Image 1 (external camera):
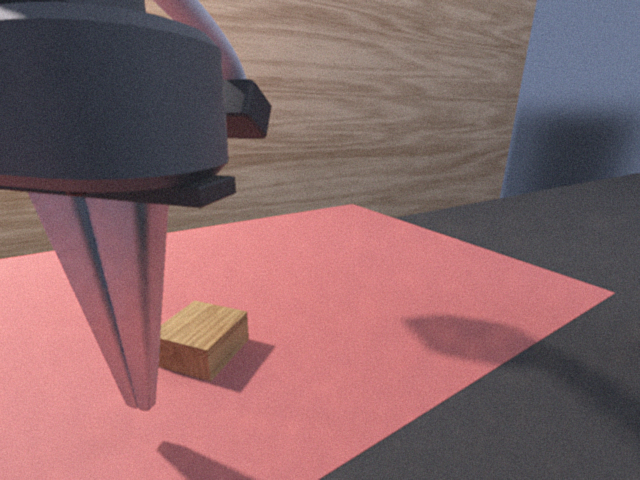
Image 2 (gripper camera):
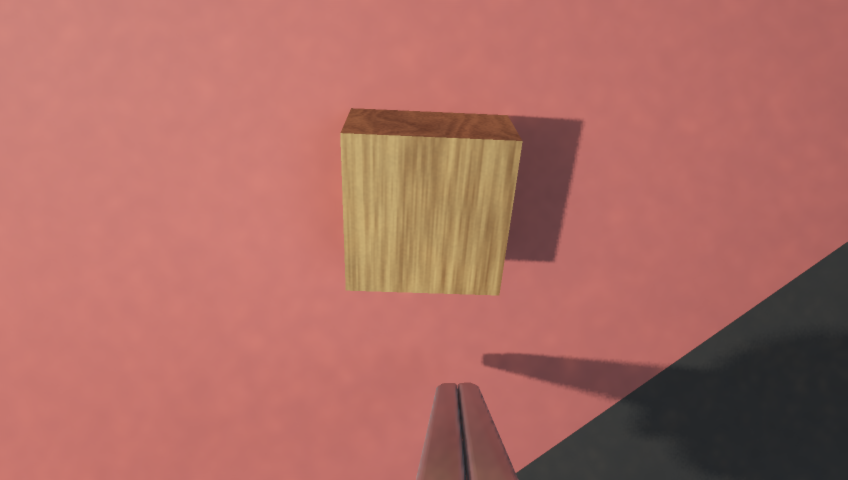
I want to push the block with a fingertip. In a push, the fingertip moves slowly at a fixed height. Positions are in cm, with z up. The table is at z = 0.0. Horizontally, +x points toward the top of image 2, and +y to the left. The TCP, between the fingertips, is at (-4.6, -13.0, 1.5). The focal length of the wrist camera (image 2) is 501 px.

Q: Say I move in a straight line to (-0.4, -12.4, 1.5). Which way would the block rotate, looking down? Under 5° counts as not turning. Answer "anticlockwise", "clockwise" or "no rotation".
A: no rotation

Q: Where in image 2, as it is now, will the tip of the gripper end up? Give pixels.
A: (435, 263)

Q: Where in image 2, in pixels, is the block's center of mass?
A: (426, 203)

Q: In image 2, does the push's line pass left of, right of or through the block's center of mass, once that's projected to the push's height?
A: Through it

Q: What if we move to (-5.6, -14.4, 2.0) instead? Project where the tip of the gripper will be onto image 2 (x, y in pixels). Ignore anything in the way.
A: (503, 424)
